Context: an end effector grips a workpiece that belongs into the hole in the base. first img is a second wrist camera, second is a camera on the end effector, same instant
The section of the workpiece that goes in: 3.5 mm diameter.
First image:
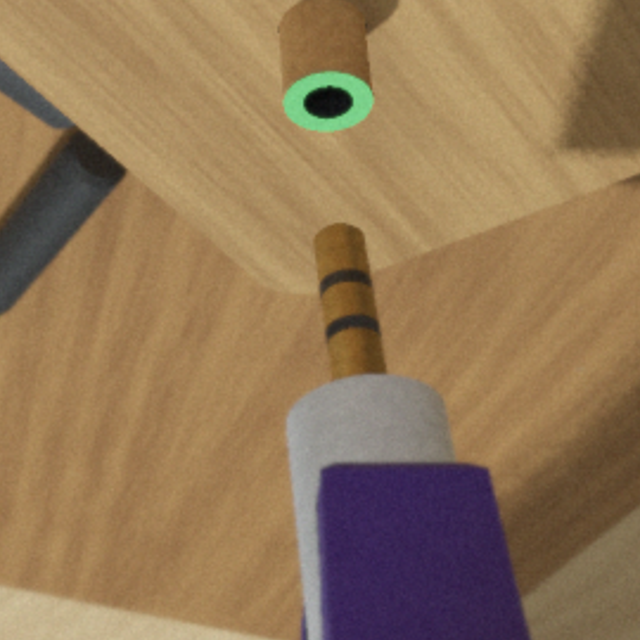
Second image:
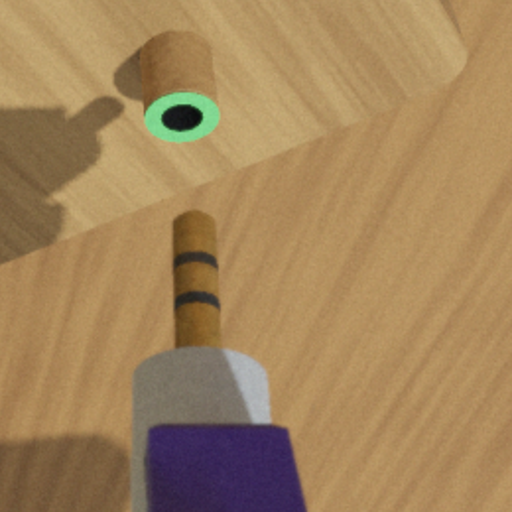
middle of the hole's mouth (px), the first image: x=328, y=102
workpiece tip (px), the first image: x=338, y=233
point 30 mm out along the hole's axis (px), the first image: x=360, y=491
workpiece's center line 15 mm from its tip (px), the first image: x=368, y=433
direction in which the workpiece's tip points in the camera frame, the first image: [-0.06, -0.68, 0.73]
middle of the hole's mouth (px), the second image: x=182, y=117
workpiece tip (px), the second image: x=193, y=218
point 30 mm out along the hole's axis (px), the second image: x=215, y=442
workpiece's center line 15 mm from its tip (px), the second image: x=199, y=392
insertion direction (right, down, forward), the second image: [0.00, -0.70, 0.71]
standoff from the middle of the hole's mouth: 11 mm
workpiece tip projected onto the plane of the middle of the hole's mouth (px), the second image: x=182, y=113
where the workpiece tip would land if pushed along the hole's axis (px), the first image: x=327, y=107
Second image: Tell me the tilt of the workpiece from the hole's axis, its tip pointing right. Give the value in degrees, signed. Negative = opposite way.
3
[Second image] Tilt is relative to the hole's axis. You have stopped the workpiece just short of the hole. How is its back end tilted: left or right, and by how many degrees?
Left, 3°
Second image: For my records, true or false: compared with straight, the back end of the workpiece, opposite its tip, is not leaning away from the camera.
False
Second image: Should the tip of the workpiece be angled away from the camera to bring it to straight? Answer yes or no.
yes
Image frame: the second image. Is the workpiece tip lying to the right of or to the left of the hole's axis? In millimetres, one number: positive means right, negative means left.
0
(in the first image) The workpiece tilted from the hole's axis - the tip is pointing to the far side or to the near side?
far side
